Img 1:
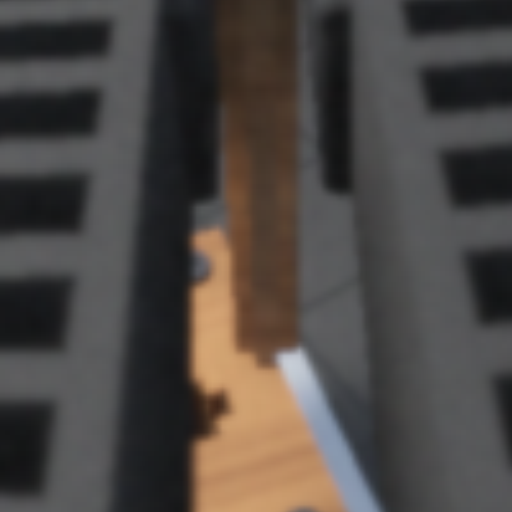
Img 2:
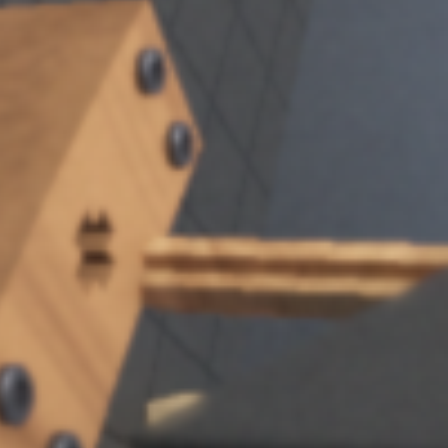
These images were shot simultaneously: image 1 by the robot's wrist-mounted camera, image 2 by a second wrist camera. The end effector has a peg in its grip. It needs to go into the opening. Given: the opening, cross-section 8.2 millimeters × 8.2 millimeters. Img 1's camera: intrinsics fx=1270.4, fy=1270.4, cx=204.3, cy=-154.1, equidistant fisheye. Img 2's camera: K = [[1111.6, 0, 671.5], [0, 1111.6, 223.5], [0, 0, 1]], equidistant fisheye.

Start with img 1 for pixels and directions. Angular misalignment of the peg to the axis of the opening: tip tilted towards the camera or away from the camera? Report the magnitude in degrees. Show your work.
Tip at [266, 345]
30 mm back along its center line: [261, 164]
If it were straight, that would be at [251, 171]
The difference has a component of 5.7 px away from the camera
At about 7.11 px/mm, that's 5.7 / 7.11 = 0.8 mm
Its back end leans asin(0.8 / 30) = 2° that way, so its tip points towards the camera
Final answer: Towards, 2°

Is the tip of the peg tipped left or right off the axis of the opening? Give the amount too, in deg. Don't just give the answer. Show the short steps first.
Tip at [266, 345]
30 mm back along its center line: [261, 164]
If it were straight, that would be at [251, 171]
The difference has a component of 10.9 px right
At about 9.97 px/mm, that's 10.9 / 9.97 = 1.1 mm
Its back end leans asin(1.1 / 30) = 2° that way, so its tip points left
Final answer: Left, 2°

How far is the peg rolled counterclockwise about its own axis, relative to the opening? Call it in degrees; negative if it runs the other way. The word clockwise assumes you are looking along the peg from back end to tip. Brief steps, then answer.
Across its tip, its midline runs from [234, 346] to [298, 344]
Matched to the opening, that would run from [236, 354] to [296, 337]
So it's rolled about 17° clockwise
Final answer: -17

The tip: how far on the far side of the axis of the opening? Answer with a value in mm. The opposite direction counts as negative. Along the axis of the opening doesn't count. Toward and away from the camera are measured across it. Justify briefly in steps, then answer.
Img 1: tip at [266, 345], opening at [196, 410]
Img 2: tip at [150, 274], opening at [96, 252]
Let g be the gap along the axis, d the offset away from img 1's camera, and s the offset to the right in img 1
s ≈ 8.9 mm
In img 1 it looks 6.3 mm out along the axis: 0.55 g + 0.83 d - 0.05 s = 6.3
In img 2 it looks 5.9 mm out along the axis: 0.87 g + 0.38 d + 0.3 s = 5.9
Solving: g = 0.2 mm, d = 8.0 mm
Final answer: 8.0

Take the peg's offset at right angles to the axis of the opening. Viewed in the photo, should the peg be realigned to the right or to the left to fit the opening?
Left

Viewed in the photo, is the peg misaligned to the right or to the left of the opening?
Right
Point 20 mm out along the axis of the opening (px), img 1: [179, 304]
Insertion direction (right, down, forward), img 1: [0.08, 0.85, 0.52]
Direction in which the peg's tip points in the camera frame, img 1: [0.05, 0.87, 0.50]
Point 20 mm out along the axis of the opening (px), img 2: [287, 257]
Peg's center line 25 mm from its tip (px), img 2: [377, 283]
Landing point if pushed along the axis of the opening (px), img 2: [148, 274]
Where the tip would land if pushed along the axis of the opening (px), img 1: [266, 347]

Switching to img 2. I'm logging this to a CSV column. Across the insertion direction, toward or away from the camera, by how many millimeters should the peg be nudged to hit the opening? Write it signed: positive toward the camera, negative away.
11.6

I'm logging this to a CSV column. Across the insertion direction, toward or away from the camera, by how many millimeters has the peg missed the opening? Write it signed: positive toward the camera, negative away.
-11.6
